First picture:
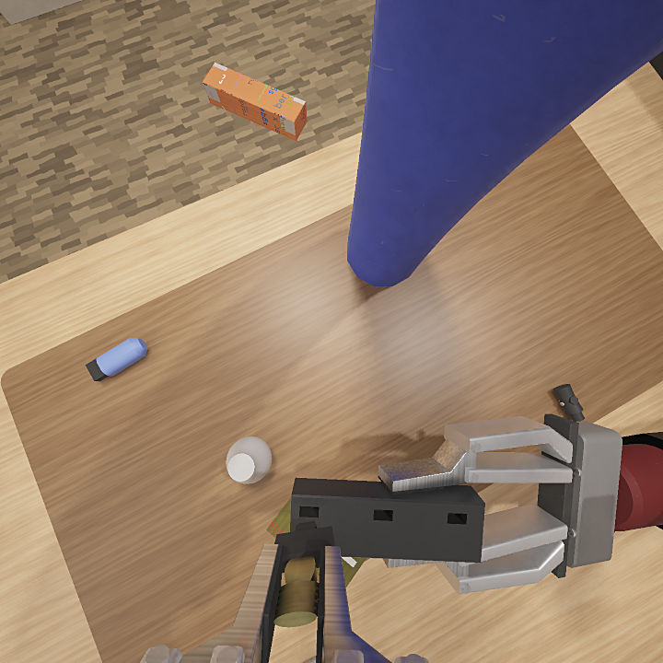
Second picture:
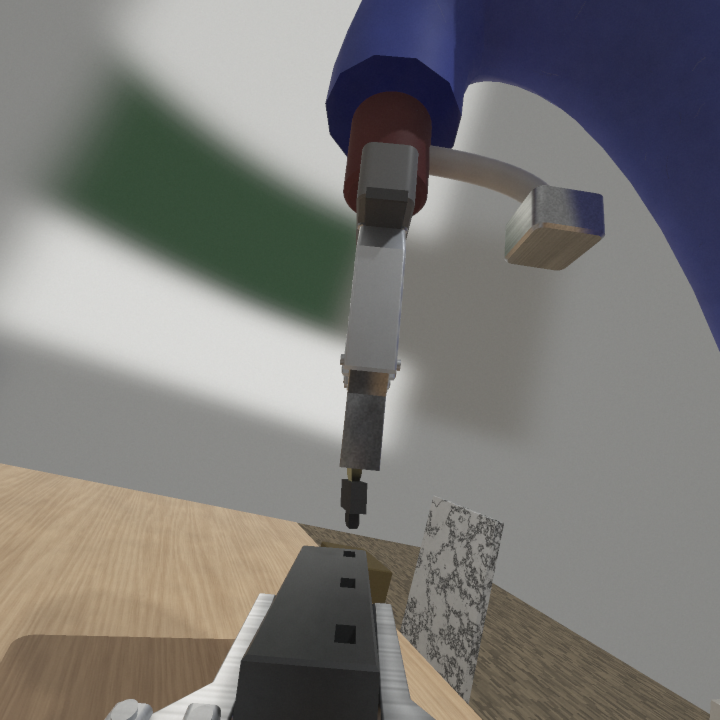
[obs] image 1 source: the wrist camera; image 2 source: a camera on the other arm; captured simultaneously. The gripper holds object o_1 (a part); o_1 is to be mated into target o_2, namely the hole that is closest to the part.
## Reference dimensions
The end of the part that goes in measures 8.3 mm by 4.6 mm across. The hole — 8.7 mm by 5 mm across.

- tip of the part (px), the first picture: (307, 526)
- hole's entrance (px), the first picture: (309, 511)
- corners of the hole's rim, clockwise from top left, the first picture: (299, 506), (319, 507), (318, 517), (299, 516)
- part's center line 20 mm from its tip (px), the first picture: (302, 563)
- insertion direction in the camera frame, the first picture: [0.00, -0.05, 1.00]
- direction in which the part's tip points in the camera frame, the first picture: [0.01, -0.09, 1.00]
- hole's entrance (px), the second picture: (349, 553)
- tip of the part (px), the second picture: (351, 527)
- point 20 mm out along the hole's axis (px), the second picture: (353, 502)
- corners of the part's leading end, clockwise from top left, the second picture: (346, 526), (354, 526), (357, 529), (349, 529)
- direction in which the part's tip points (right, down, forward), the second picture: [-0.04, 0.97, -0.26]
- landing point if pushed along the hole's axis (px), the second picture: (349, 553)
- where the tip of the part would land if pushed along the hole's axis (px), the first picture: (308, 511)

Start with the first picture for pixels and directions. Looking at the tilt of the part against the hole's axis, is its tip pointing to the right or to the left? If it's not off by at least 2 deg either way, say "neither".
neither

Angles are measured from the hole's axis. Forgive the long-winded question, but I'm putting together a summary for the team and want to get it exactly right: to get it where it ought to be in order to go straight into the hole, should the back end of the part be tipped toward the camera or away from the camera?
Toward

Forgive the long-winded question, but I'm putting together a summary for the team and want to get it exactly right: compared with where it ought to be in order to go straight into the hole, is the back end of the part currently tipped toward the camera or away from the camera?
Away

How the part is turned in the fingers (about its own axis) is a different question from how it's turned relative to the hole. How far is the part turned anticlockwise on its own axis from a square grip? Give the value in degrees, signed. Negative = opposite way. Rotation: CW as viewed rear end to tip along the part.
12

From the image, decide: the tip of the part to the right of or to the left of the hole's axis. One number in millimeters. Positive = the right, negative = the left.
-0.1

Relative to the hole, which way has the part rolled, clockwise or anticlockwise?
anticlockwise
